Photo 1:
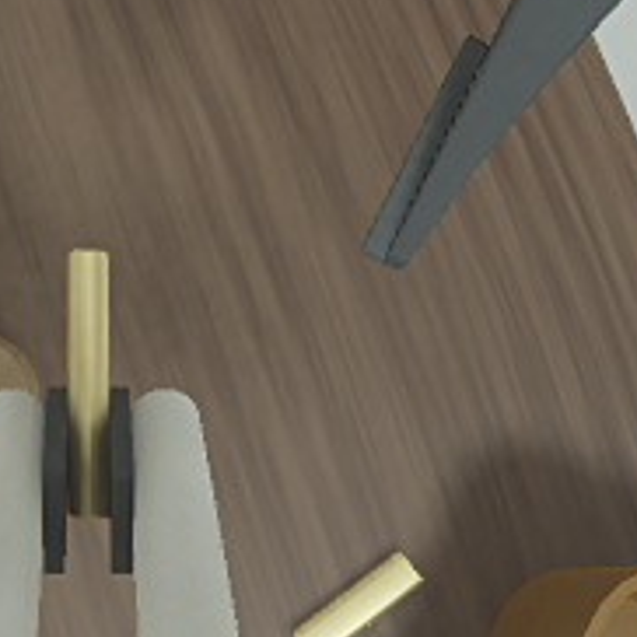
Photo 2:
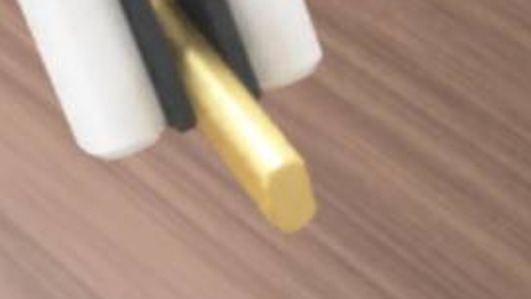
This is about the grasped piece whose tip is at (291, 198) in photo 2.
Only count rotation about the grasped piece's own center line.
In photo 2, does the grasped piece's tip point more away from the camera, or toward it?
Toward
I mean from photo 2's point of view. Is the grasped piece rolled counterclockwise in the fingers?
Yes
